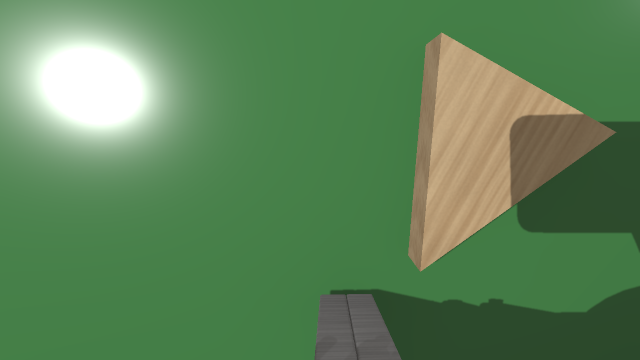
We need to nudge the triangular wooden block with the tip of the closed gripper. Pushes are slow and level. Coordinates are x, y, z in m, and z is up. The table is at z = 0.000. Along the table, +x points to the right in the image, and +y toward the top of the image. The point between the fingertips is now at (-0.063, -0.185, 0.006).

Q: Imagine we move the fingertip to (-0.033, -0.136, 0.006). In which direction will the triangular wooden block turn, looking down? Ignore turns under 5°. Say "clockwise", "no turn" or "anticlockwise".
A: anticlockwise
